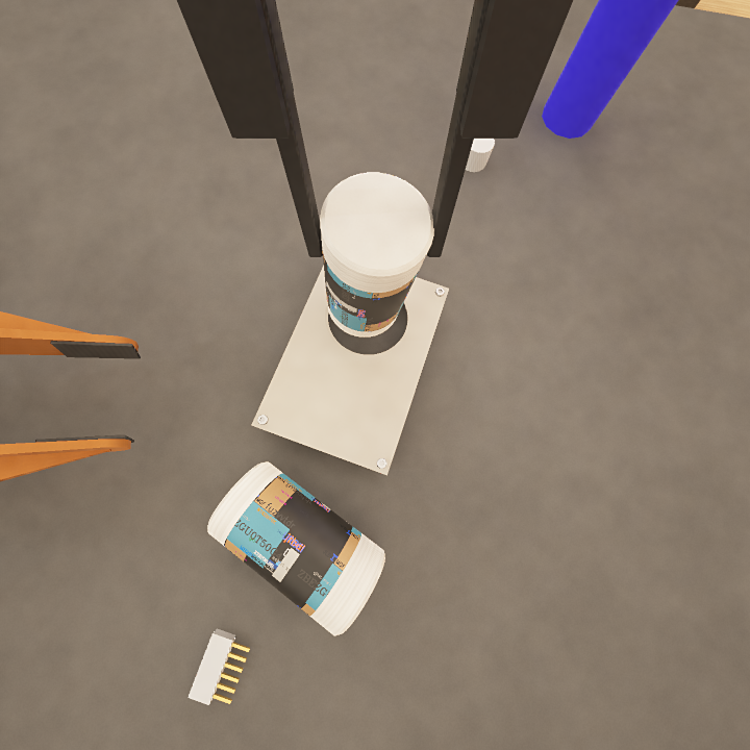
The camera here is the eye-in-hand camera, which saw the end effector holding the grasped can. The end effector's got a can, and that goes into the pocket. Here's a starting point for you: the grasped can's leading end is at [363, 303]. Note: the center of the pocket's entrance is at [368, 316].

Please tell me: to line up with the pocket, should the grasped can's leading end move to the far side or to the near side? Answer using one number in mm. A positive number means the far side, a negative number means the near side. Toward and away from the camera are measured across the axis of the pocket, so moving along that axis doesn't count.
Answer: -4.3

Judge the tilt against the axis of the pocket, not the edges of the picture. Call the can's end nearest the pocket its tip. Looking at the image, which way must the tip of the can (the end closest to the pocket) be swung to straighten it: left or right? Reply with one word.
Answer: right

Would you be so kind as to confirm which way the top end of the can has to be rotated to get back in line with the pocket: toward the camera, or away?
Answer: Away
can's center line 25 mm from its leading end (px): [366, 287]
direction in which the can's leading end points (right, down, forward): [-0.10, 0.18, 0.98]
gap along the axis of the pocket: 10.4 mm
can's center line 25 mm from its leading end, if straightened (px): [364, 283]
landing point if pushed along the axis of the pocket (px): [363, 310]
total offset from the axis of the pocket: 5.5 mm
